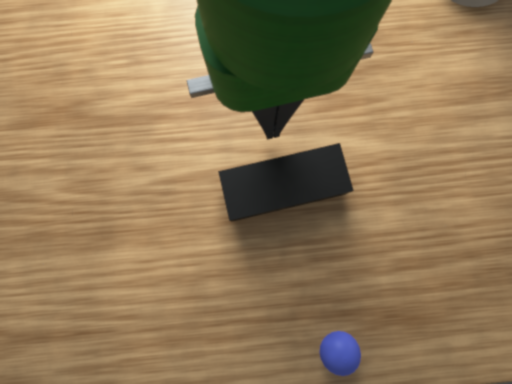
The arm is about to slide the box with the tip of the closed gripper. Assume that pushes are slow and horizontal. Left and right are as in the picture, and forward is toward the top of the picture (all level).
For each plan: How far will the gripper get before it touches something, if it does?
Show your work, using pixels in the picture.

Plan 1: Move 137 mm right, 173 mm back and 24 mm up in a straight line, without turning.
Path of the gripper's tip: (271, 132) to (456, 342)
Height above the table: 18 mm to 42 mm
After 22 mm, a finger hits the box at (295, 153).
Answer: About 22 mm
